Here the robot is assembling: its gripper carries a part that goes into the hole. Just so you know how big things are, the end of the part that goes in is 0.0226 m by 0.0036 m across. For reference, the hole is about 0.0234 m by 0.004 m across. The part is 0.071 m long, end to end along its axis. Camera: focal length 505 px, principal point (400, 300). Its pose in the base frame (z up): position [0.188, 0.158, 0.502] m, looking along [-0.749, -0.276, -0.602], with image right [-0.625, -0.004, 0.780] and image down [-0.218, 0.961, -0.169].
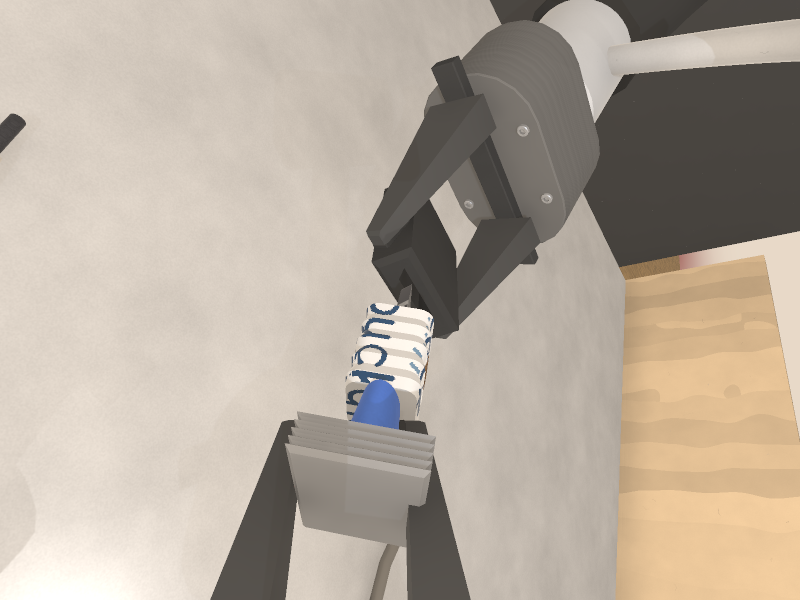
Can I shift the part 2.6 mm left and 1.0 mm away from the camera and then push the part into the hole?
Not yet. That move goes the wrong way. Tilt the part's back end 6.3° right and 4.2° toward the camera, pivoting on its leading end. Twist it 29.7° counterclockwise, as seen from its back end. Move the part 2.6 mm right and 1.0 mm away from the camera. Then guide it straight in.
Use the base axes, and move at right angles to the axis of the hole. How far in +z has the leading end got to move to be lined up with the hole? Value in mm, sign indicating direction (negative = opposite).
+1.5
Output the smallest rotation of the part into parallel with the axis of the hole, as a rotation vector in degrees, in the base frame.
[7, -4, 0]
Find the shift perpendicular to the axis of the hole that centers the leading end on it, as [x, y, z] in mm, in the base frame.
[-2.2, 0.7, 1.5]
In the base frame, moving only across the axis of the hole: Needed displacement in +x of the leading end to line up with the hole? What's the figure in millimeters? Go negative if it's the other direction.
-2.2
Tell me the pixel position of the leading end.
(405, 306)
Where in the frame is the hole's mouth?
(413, 293)
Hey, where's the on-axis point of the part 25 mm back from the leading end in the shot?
(392, 361)
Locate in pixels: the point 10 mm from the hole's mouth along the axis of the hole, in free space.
(412, 312)
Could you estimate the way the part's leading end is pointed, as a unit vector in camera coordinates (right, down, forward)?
[0.17, -0.68, 0.71]
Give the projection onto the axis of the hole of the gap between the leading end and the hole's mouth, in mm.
8.2
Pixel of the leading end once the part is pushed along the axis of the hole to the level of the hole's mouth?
(406, 291)
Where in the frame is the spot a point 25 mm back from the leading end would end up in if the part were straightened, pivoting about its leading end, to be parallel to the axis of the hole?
(401, 358)
